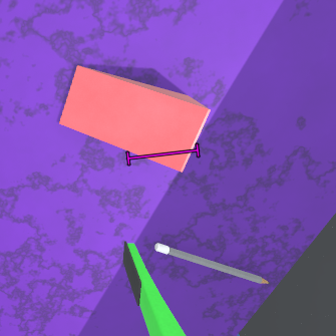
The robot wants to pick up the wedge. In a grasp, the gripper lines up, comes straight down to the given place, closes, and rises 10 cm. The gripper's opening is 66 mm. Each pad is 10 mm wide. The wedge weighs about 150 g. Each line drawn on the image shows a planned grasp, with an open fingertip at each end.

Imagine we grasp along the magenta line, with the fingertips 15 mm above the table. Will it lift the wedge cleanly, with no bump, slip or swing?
No.
